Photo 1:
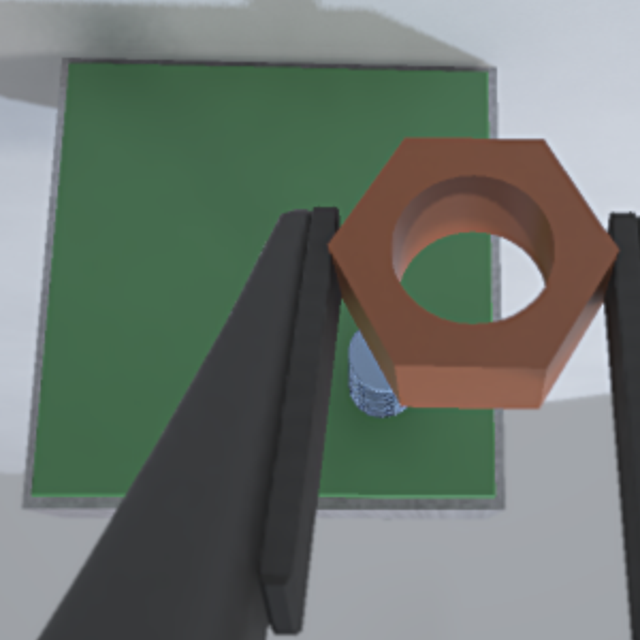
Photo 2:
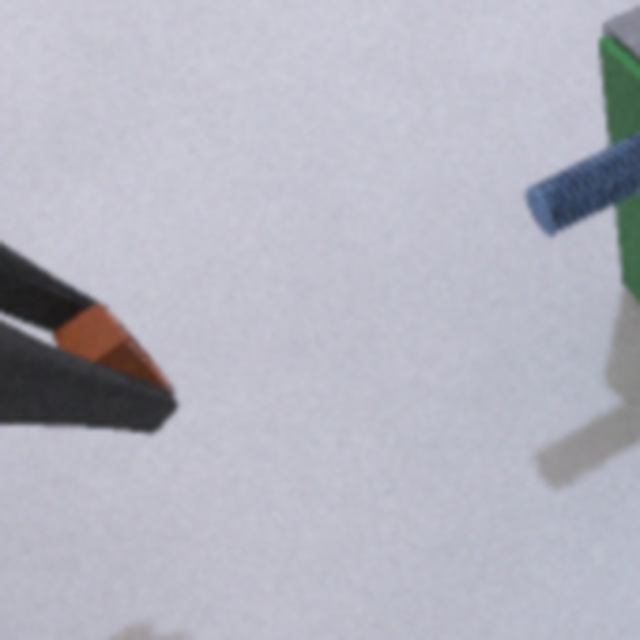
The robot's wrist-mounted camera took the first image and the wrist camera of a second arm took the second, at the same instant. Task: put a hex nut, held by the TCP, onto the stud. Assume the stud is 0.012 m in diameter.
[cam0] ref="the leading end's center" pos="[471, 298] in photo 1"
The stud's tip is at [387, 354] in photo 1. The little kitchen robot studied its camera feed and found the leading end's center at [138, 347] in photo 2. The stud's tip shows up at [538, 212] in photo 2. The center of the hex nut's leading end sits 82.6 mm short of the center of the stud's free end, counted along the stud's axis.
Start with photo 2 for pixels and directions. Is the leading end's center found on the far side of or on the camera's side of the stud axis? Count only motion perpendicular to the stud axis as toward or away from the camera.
Camera's side

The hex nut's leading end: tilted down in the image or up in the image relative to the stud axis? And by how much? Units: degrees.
Up, 10.0 degrees

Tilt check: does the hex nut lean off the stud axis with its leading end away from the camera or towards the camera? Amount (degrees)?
Towards, 3.4 degrees

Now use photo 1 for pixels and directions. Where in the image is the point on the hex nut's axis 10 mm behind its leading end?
[472, 248]

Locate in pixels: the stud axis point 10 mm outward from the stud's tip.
[389, 341]

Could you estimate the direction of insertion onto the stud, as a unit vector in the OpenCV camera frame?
[-0.06, 0.28, 0.96]

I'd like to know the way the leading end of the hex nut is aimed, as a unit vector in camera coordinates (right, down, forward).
[0.03, 0.43, 0.90]

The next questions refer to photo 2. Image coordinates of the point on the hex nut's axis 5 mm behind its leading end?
[116, 363]

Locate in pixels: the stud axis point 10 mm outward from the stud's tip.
[497, 233]

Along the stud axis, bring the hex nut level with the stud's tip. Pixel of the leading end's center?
[520, 162]

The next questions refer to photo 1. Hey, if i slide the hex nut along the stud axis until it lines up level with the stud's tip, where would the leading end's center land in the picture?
[419, 424]

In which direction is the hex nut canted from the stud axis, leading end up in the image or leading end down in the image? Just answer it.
Down
